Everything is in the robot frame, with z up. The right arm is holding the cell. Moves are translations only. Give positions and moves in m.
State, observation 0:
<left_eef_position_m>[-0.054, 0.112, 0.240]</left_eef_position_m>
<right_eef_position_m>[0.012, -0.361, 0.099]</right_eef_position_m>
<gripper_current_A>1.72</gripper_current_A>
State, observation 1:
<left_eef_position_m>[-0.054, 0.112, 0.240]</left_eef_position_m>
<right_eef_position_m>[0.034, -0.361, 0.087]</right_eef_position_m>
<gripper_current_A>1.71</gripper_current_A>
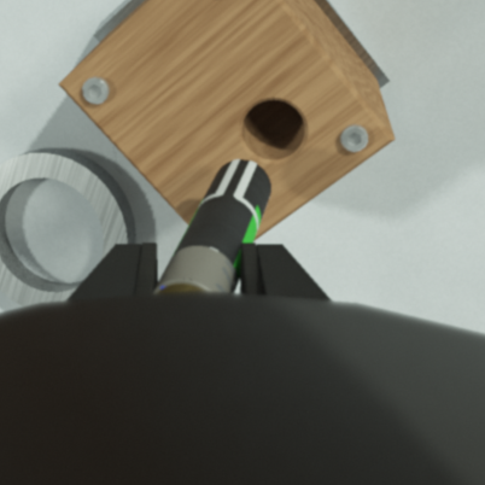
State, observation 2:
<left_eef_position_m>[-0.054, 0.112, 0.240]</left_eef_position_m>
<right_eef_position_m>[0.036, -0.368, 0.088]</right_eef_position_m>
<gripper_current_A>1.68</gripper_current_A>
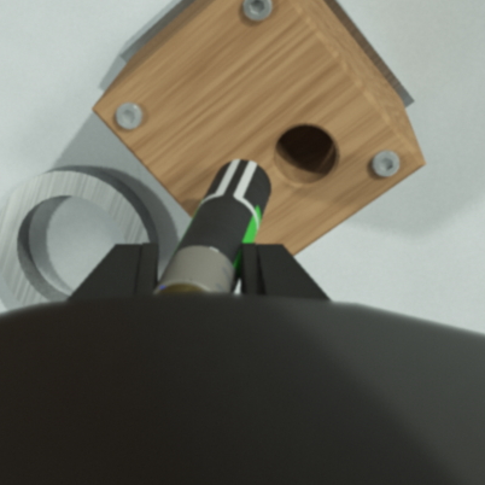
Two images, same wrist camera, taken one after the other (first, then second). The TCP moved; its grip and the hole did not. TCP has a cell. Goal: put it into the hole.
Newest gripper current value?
1.68 A
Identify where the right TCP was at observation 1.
[0.034, -0.361, 0.087]
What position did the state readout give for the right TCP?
[0.036, -0.368, 0.088]
